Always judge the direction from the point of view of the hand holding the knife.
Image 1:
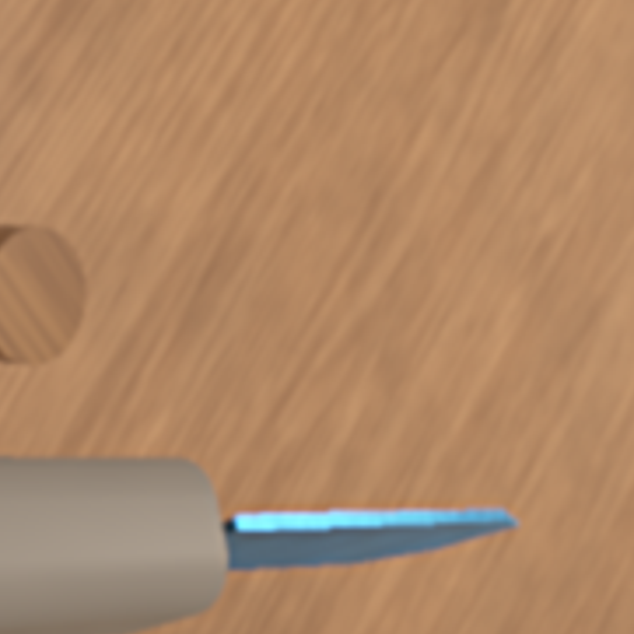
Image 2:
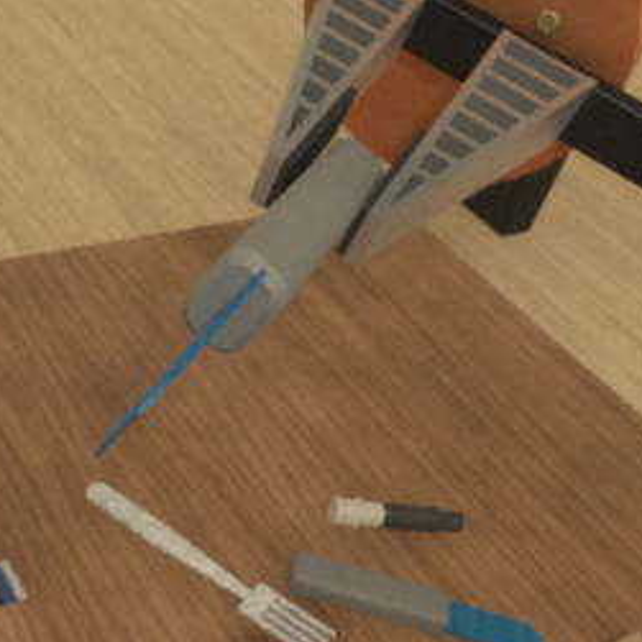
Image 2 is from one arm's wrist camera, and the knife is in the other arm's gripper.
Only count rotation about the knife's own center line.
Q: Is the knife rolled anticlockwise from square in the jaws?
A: yes
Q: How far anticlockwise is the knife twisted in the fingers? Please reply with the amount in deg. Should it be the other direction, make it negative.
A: 14.4
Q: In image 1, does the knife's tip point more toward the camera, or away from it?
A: away
